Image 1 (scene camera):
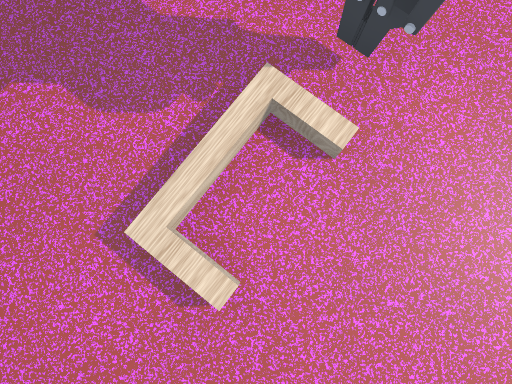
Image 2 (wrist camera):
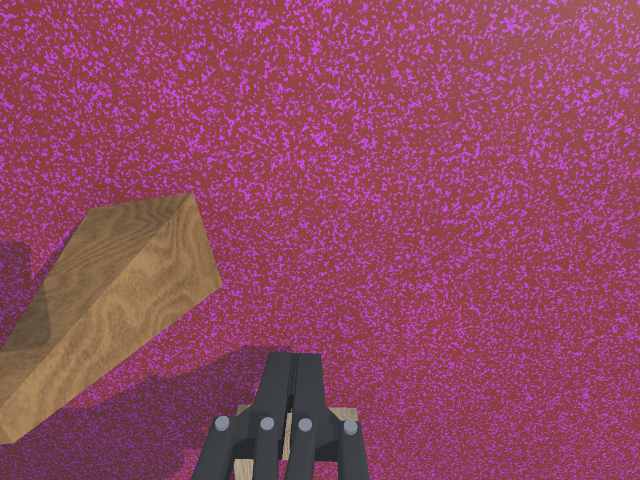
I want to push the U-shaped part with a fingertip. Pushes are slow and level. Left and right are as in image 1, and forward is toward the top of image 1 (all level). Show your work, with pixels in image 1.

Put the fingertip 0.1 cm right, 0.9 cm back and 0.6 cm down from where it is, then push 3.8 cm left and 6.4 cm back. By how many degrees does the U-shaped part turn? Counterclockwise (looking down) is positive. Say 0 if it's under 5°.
Center of mass: (231, 171)
Path: (357, 60) to (294, 165)
Looking along the push, its line passes 2.8 cm left of the center of mass.
Pushing on the left turns it clockwise.
Answer: -9
